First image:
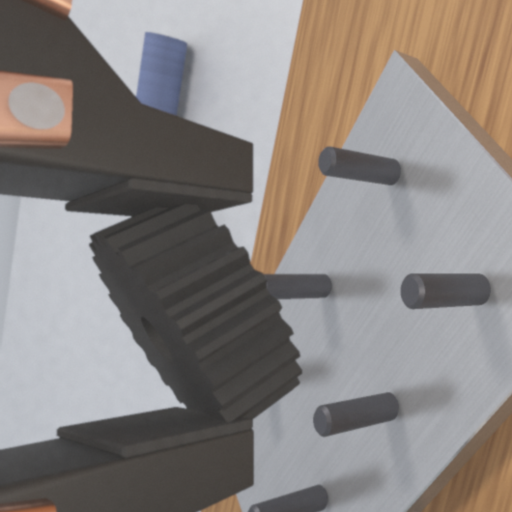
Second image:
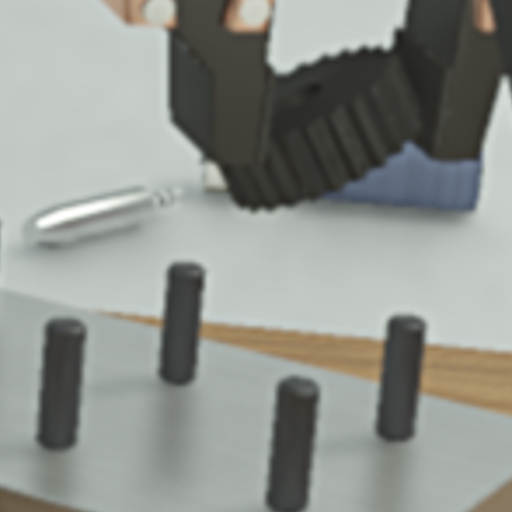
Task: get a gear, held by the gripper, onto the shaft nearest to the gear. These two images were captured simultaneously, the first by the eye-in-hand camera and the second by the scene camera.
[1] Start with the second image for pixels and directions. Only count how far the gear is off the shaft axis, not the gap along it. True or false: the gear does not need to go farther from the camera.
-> False

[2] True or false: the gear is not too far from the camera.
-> True

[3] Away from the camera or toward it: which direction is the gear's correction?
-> Away from the camera.

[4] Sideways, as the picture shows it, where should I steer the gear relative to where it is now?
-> Further left

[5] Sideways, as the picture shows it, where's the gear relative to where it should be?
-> Too far right

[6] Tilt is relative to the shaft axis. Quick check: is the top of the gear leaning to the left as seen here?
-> Yes.

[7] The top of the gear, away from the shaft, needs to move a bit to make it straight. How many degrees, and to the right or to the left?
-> 29° to the right

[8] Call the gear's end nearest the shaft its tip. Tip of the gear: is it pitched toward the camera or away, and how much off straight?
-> Away, 7°
